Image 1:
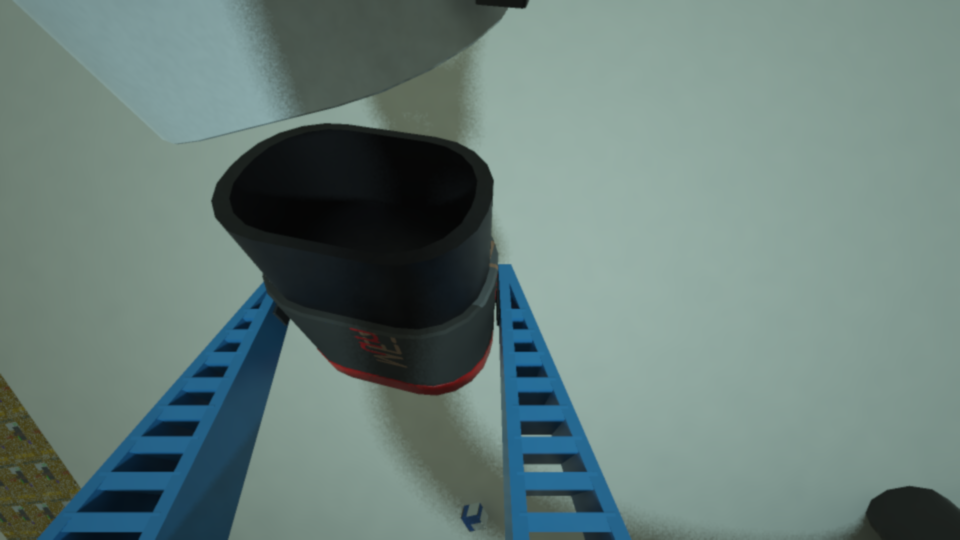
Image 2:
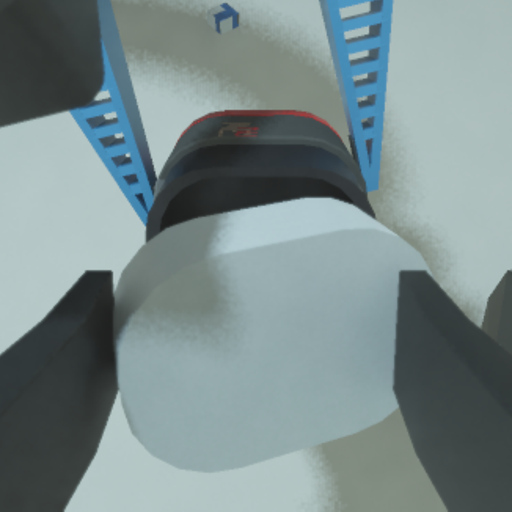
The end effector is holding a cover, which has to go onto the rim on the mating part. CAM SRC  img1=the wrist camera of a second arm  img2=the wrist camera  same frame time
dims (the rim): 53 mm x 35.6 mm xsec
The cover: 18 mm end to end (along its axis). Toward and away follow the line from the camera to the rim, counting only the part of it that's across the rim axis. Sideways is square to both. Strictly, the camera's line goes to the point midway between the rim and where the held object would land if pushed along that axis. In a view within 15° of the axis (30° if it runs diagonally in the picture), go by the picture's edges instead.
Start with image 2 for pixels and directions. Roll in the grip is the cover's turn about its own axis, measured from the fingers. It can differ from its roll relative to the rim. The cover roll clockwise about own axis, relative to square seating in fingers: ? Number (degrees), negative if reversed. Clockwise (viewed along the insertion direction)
-5
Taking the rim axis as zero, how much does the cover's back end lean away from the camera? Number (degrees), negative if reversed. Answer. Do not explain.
-1
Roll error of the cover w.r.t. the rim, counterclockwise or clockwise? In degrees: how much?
counterclockwise, 5°
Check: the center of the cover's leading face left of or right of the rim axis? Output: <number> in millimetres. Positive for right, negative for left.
-0.6
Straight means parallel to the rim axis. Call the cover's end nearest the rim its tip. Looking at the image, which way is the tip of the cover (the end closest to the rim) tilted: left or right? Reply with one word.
left
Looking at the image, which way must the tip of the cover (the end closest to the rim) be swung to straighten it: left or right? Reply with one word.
right
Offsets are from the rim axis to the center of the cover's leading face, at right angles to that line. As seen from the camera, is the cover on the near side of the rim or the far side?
far
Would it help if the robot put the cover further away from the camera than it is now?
No
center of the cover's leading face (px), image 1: [330, 55]
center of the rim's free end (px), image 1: [355, 181]
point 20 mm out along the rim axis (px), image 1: [316, 72]
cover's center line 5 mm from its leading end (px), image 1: [308, 16]
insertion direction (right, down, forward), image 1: [0.00, 0.59, 0.81]
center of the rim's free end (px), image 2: [261, 242]
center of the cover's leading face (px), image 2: [259, 301]
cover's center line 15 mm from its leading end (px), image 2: [285, 341]
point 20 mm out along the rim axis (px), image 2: [262, 282]
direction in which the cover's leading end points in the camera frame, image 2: [-0.29, -0.19, 0.94]
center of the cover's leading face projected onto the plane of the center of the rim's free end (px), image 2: [258, 257]
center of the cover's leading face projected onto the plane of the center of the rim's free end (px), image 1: [366, 170]
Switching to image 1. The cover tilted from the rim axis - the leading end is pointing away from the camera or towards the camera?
towards
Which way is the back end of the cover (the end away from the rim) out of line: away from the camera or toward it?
Away from the camera
